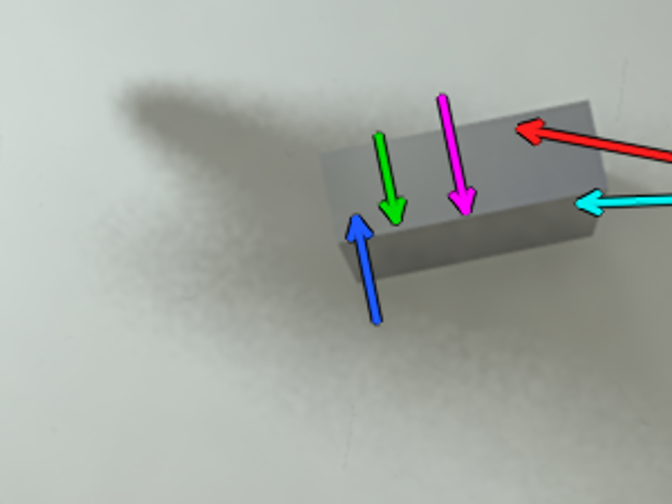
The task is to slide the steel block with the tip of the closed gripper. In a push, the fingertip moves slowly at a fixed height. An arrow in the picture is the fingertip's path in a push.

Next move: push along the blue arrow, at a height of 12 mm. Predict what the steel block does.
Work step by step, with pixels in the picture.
The push goes from (376, 321) to (356, 219).
In the picture, it goes mostly up.
The center of mass is at (465, 197). Projected to the push's height, it's at (466, 206).
The push's line passes left of the center of mass.
Pushing up, left of the center of mass, turns it clockwise.
Answer: It slides, and turns clockwise by about 25° (seen from above).
